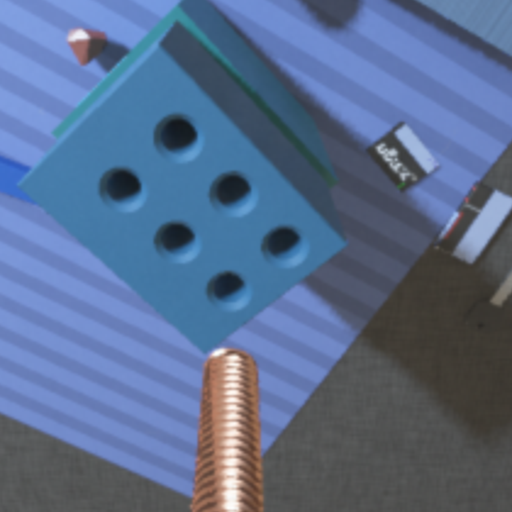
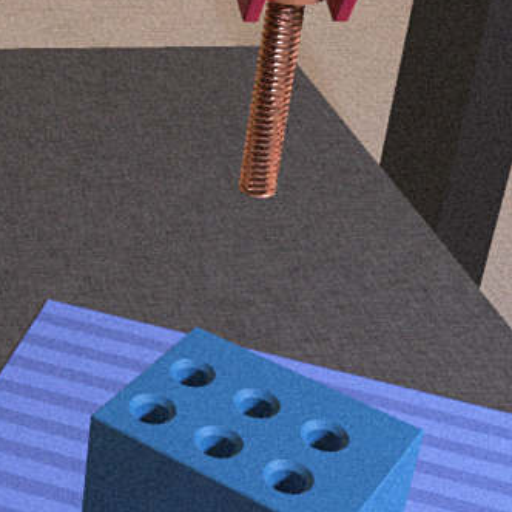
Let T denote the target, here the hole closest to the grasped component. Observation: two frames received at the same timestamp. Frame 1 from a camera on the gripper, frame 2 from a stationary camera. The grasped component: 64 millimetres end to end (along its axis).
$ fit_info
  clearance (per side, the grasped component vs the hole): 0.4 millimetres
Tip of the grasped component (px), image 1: (230, 369)
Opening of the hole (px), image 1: (233, 194)
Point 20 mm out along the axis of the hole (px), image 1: (232, 221)
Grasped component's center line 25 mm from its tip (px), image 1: (228, 475)
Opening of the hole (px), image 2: (218, 441)
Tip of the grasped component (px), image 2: (256, 189)
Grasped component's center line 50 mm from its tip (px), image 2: (284, 13)
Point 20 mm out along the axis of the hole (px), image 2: (227, 388)
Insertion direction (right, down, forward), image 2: [-0.08, 0.87, 0.48]
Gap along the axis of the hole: 85.9 mm
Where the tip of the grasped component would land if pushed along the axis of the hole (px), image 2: (217, 442)
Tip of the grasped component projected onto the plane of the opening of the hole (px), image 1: (234, 194)

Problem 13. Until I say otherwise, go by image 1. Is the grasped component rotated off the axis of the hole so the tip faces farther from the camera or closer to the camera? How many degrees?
0°
